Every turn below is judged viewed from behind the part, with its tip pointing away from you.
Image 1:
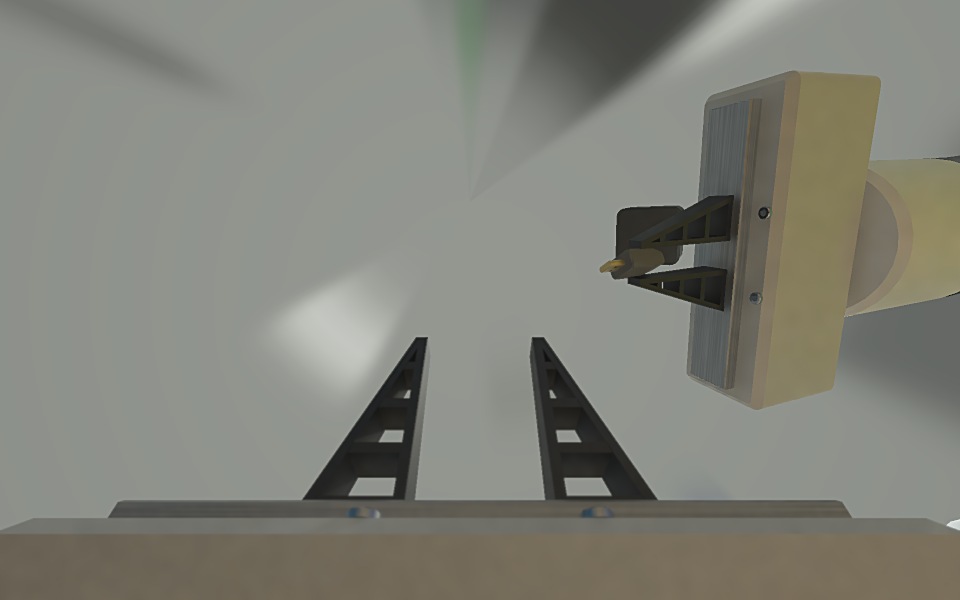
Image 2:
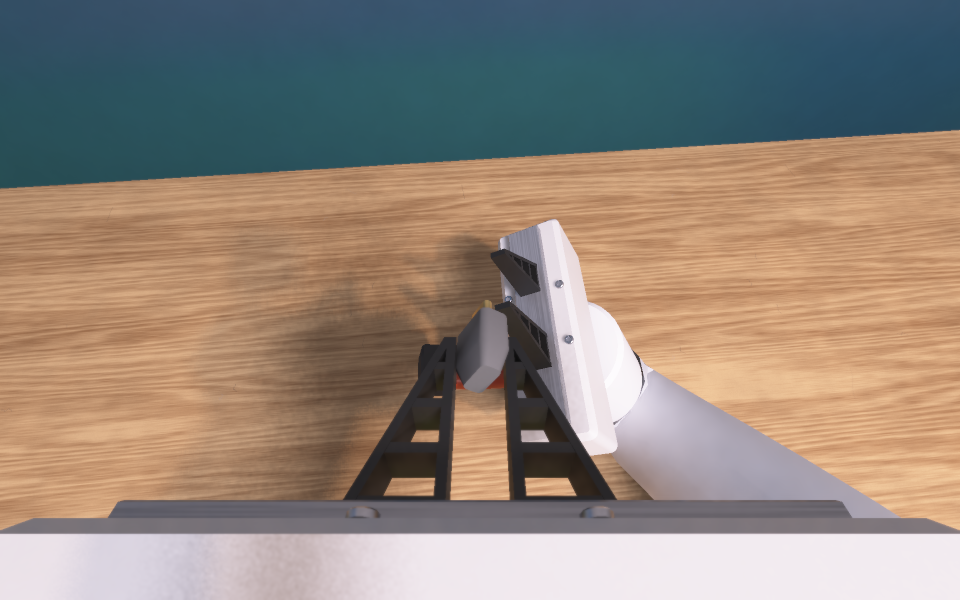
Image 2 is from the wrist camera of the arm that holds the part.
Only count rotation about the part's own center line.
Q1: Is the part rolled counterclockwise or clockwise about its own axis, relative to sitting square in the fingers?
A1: clockwise
